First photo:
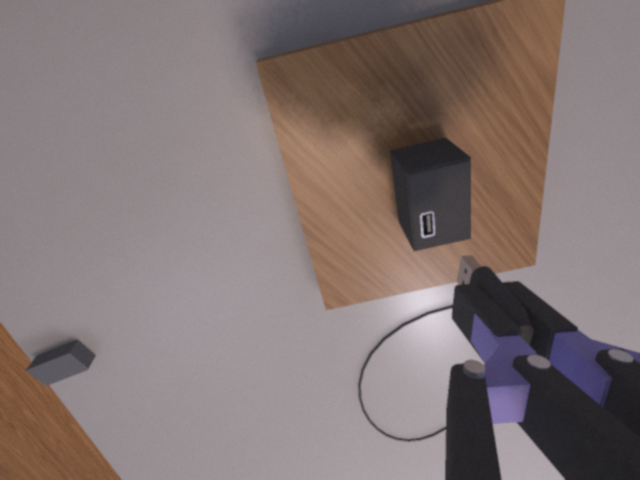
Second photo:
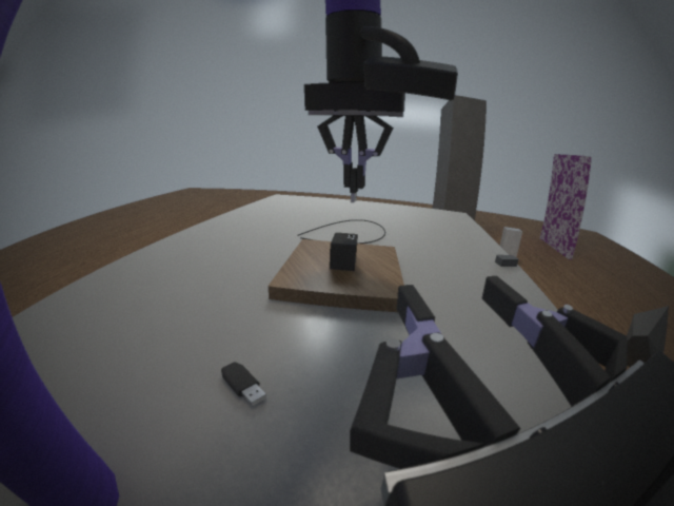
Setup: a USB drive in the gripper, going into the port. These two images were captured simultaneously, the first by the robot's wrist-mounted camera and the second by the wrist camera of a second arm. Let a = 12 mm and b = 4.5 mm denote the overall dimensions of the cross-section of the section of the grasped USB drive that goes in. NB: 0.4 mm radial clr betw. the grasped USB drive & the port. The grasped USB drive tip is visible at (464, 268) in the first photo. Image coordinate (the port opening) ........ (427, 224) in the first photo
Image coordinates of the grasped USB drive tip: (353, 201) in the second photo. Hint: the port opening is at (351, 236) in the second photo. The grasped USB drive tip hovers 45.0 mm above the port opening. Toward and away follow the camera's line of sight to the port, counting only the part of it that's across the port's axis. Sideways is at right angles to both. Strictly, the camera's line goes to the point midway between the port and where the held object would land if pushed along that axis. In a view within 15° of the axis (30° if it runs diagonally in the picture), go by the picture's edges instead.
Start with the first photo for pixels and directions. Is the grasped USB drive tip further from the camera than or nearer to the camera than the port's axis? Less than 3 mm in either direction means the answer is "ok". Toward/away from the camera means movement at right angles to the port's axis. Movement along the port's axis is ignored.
nearer
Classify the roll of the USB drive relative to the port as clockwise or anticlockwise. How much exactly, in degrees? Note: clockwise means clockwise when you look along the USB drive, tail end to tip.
clockwise, 11°
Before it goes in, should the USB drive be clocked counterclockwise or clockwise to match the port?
counterclockwise
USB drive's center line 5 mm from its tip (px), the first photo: (469, 275)
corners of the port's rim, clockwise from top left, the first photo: (421, 215), (432, 212), (433, 234), (423, 236)
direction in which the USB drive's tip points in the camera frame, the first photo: [-0.06, -0.47, 0.88]
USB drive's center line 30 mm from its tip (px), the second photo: (354, 176)
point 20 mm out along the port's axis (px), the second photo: (352, 221)
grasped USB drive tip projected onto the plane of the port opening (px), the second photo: (351, 238)
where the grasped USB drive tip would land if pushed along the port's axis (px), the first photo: (426, 213)
